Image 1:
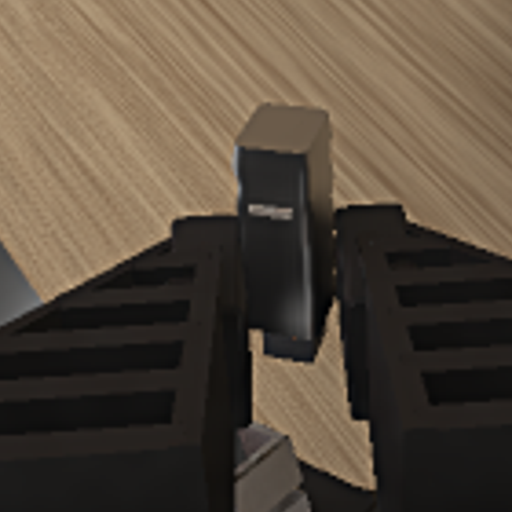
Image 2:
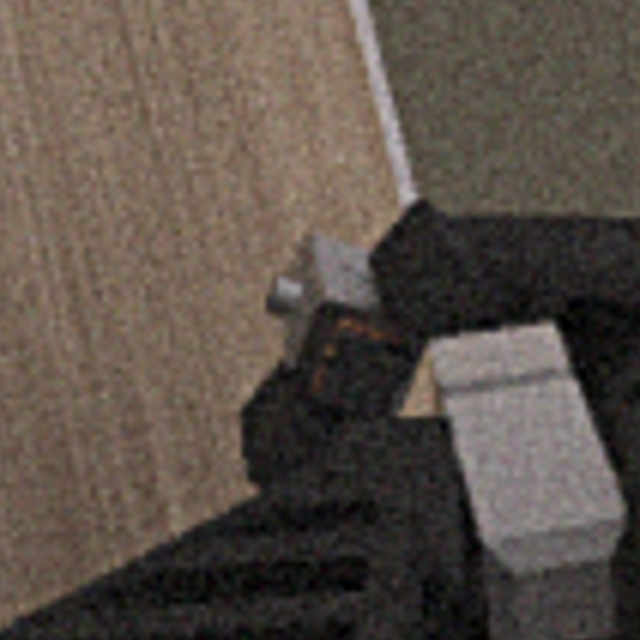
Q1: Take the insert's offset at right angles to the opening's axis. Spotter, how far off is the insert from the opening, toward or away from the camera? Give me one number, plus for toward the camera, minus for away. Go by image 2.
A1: -3 mm
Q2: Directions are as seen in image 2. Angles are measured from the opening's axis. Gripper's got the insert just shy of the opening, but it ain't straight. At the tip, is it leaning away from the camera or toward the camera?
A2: Toward
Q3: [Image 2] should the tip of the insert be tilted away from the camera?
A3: yes
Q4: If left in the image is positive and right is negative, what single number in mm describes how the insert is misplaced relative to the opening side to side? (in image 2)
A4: +10 mm
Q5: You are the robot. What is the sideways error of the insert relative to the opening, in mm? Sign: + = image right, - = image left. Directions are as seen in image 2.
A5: -10 mm
